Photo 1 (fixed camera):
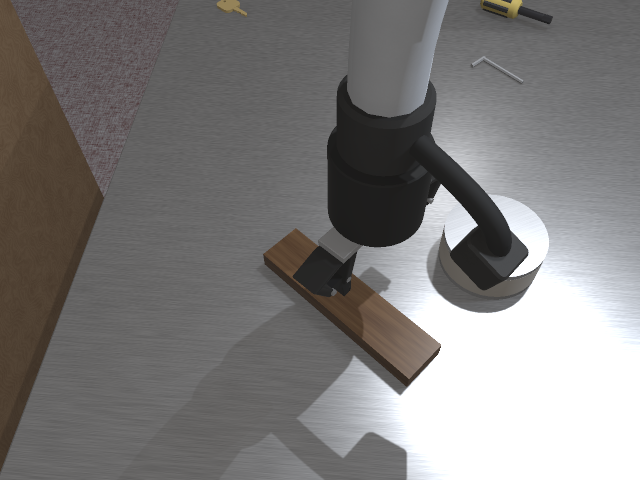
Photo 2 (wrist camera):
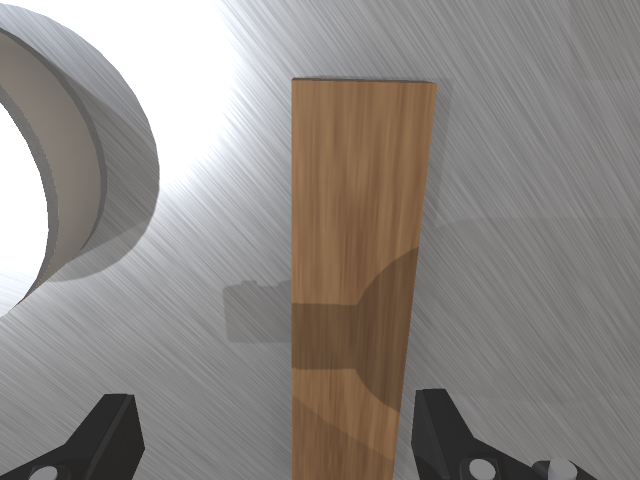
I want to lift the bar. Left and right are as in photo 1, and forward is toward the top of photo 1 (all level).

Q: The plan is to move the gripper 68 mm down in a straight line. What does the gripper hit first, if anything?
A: The bar
